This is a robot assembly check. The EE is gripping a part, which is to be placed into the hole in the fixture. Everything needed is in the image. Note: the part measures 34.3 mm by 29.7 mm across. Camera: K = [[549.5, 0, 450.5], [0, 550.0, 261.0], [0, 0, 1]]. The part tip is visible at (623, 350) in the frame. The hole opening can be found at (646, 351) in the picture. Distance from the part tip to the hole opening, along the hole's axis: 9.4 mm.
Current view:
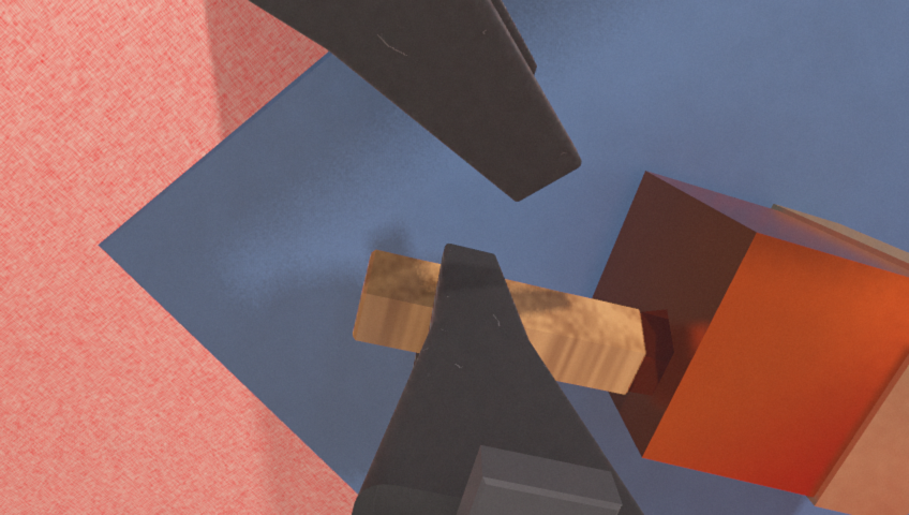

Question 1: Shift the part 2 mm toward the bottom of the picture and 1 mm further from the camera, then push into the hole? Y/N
No. That move goes the wrong way. Swing the part's rear end 2 deg toward the top of the picture, pivoting on its tip. Turn it 3 deg anticlockwise, as seen from its rear end. Move the part 2 mm toward the top of the picture and 1 mm further from the camera. Then slide it straight in.
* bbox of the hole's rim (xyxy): [624, 309, 673, 395]
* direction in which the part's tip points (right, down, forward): [0.96, 0.22, 0.15]
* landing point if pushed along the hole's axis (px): (646, 356)
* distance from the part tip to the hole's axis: 2 mm
